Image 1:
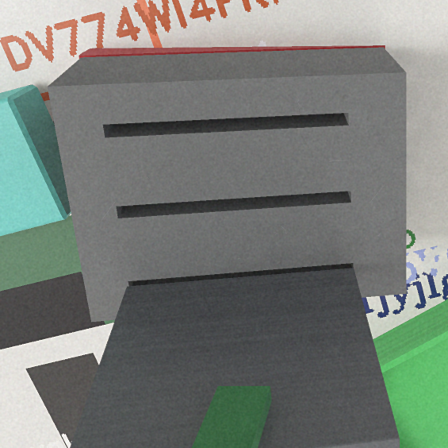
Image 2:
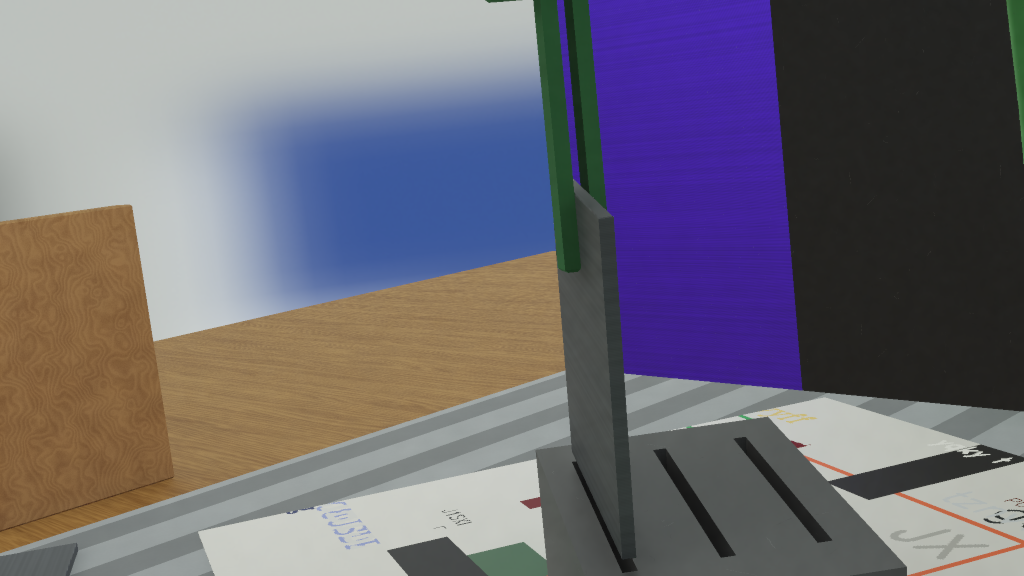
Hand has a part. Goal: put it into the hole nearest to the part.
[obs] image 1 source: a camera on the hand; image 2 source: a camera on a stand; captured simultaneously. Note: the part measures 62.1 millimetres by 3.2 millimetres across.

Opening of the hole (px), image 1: (244, 277)
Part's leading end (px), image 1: (243, 281)
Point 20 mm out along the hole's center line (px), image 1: (242, 312)
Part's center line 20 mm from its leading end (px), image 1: (242, 316)
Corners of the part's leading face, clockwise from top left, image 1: (126, 286), (353, 267), (353, 277), (128, 296)
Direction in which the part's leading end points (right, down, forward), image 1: [-0.18, -0.37, 0.91]
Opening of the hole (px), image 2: (601, 510)
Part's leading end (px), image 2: (601, 500)
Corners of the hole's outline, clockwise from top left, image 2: (571, 461), (584, 460), (638, 570), (622, 573)
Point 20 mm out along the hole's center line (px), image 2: (595, 434)
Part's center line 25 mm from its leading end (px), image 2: (593, 403)
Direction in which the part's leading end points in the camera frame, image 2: [0.09, 0.96, 0.27]
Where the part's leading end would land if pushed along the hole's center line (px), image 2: (601, 510)
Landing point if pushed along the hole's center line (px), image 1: (243, 277)
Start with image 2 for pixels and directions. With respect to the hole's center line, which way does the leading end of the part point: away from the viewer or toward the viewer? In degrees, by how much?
0 degrees
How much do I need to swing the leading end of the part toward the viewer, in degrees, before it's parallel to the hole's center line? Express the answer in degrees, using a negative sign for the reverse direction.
0
